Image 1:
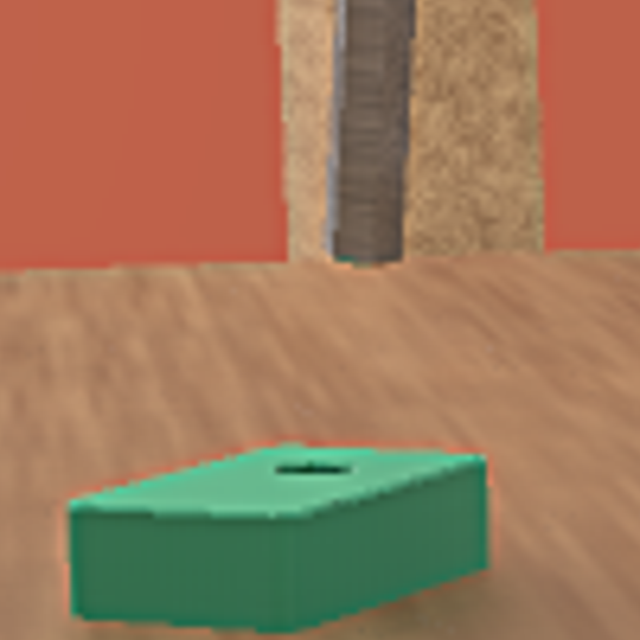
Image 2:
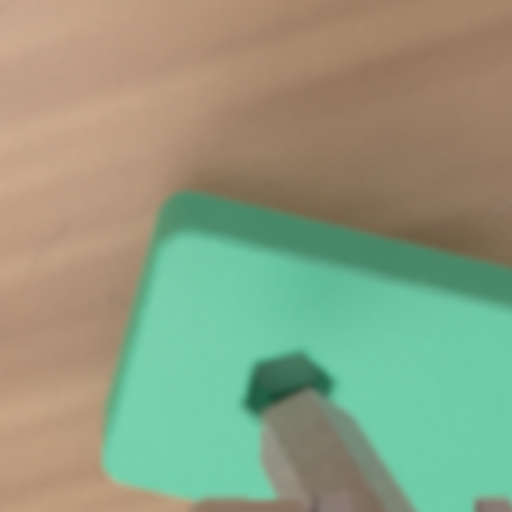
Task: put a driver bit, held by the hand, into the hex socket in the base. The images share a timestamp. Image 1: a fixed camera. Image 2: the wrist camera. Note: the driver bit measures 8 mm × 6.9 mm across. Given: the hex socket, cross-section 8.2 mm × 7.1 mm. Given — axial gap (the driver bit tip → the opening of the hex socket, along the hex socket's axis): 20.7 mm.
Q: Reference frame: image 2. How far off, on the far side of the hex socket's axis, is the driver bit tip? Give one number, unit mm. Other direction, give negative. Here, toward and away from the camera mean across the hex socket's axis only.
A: -5.4
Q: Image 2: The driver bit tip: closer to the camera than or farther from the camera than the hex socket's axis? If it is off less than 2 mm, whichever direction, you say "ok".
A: Closer
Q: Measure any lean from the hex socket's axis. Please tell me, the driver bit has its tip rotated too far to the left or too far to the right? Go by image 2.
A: Too far to the left.
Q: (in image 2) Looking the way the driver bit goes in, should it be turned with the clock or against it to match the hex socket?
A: With it
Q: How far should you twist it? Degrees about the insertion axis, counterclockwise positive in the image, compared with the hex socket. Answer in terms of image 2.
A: -11
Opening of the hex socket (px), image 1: (315, 468)
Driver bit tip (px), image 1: (362, 258)
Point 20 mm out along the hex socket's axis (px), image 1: (307, 266)
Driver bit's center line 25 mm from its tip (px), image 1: (375, 8)
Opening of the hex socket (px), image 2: (289, 394)
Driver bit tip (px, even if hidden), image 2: (304, 435)
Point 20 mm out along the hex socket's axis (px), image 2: (303, 494)
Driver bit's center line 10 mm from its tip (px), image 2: (327, 476)
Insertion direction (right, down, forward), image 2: [0.06, -0.45, 0.89]
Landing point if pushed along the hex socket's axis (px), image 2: (289, 336)
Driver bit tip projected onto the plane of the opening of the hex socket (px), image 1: (370, 468)
